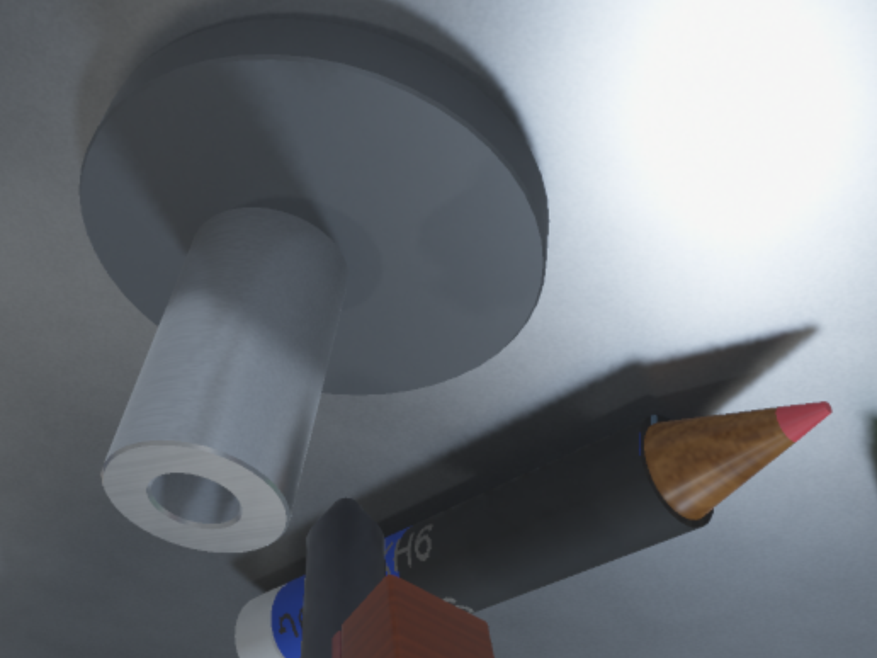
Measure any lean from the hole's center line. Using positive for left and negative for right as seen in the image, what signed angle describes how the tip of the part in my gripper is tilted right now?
6°
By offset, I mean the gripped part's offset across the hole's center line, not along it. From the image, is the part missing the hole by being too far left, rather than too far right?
No
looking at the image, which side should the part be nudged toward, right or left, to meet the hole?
left
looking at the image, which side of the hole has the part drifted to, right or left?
right
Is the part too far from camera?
No
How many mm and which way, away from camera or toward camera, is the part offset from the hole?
10.2 mm toward the camera.
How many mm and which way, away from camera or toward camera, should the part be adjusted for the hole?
10.2 mm away from the camera.
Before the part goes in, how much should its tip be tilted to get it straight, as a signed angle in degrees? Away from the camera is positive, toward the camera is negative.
-18°
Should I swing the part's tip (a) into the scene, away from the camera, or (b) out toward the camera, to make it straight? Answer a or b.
b
